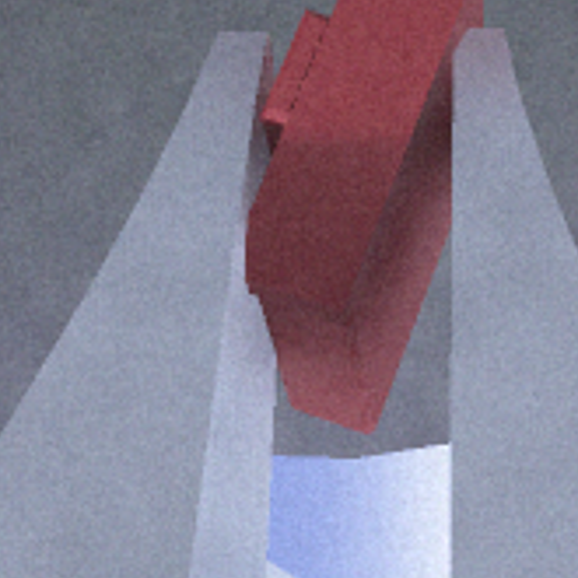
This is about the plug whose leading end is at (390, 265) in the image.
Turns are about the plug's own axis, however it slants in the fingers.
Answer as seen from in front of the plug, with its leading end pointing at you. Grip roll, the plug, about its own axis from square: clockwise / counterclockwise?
Counterclockwise
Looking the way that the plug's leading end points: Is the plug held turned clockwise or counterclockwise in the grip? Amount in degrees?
Clockwise, 20 degrees
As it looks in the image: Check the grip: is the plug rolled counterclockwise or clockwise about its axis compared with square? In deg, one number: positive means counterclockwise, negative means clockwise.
-20
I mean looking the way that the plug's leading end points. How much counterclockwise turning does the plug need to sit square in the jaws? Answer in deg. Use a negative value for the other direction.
20
